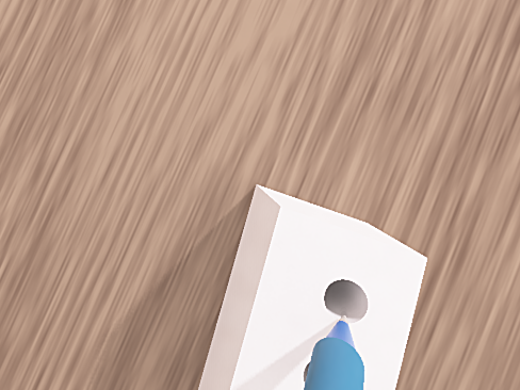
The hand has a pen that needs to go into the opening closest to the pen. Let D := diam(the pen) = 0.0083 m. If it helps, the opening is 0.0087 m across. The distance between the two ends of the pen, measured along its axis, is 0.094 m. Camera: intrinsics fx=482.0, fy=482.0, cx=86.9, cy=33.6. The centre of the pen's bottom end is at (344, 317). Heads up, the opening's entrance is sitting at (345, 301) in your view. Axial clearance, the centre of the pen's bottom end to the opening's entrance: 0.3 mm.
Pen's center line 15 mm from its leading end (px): (339, 352)
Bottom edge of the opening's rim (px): (347, 323)
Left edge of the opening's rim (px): (324, 299)
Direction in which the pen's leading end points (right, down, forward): [0.52, 0.07, 0.85]
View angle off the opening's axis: 24°
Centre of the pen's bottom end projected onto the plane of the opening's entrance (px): (343, 316)
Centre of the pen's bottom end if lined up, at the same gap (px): (346, 301)
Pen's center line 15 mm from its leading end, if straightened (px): (373, 352)

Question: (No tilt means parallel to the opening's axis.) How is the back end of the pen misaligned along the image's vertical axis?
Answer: Tilted down

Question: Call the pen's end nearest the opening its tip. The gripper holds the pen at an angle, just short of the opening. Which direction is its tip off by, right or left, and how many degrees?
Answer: Right, 21 degrees

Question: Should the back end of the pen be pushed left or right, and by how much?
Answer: Right, 21°

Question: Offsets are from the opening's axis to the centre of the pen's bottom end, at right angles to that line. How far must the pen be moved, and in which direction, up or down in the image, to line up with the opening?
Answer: 3.1 mm up

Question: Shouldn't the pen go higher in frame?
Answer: Yes
